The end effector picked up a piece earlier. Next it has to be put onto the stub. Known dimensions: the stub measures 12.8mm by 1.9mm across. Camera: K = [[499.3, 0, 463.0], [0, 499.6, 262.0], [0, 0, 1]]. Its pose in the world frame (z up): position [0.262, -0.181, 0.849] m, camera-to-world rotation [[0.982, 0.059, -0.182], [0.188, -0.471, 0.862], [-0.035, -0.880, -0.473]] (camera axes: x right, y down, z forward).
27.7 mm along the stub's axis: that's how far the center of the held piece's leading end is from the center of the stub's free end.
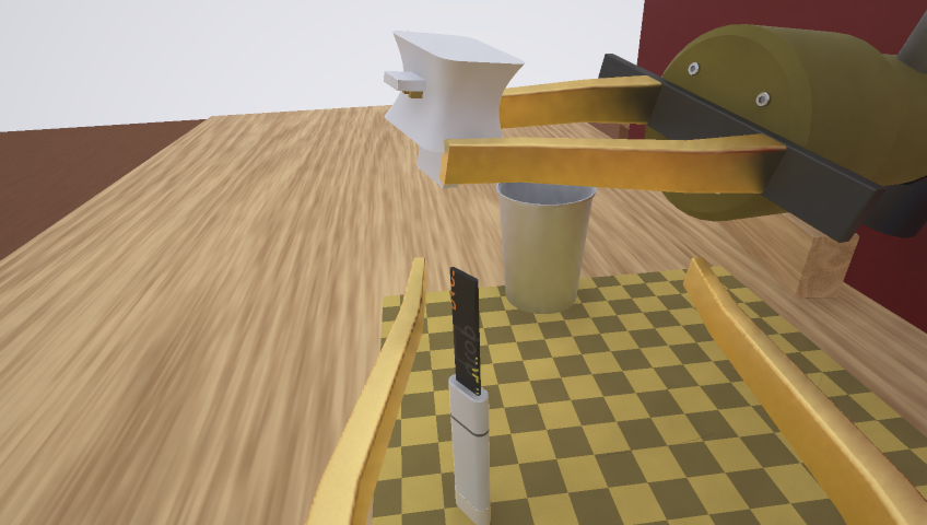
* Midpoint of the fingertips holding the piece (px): [423, 135]
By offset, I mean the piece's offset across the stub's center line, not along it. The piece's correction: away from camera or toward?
Toward the camera.
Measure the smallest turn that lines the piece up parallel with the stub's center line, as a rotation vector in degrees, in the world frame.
[-3, -13, 0]
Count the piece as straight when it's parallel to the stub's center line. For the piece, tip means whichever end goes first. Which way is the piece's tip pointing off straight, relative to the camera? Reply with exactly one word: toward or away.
away
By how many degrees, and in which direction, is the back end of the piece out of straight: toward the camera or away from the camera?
6°, toward the camera
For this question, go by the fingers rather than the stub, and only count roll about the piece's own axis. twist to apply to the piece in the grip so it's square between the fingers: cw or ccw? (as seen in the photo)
cw
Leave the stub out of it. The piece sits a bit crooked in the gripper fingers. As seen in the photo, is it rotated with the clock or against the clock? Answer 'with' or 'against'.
against
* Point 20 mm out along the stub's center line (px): [461, 216]
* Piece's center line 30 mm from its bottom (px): [452, 82]
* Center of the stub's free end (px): [463, 273]
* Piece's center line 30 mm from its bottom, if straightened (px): [430, 78]
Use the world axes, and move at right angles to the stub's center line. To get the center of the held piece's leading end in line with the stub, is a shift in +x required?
Yes
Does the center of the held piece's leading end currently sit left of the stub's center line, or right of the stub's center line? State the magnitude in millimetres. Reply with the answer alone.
Left, 7 mm
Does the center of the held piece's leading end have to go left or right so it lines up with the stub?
Right
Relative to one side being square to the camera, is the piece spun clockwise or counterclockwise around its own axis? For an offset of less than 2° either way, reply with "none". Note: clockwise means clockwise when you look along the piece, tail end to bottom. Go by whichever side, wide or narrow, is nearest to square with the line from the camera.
Counterclockwise
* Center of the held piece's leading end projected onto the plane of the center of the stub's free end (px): [441, 253]
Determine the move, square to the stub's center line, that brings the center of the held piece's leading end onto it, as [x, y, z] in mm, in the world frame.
[10.3, -13.3, 0.0]
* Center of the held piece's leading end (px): [436, 176]
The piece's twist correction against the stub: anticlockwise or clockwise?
The twist correction is anticlockwise.
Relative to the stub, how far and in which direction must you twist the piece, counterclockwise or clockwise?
Twist it 7° counterclockwise.
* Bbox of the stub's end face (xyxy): [448, 266, 479, 282]
